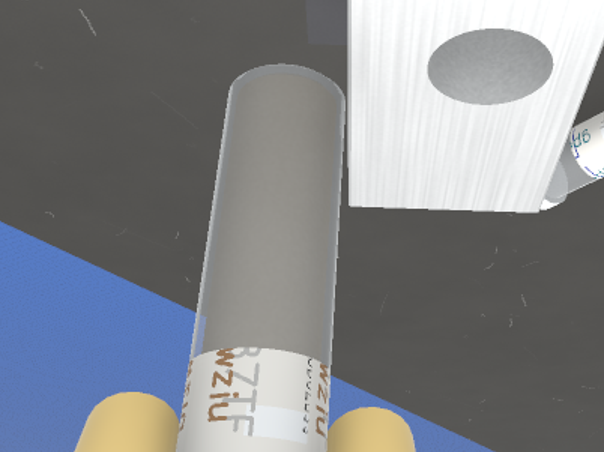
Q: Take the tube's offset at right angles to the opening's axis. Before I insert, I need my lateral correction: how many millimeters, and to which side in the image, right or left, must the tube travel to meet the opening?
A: 36 mm, right
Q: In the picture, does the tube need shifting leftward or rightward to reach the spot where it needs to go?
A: It needs shifting rightward.
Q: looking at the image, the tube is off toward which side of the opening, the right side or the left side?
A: the left side
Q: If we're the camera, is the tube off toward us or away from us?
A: away from us
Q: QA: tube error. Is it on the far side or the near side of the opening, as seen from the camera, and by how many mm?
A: Far side, 3 mm
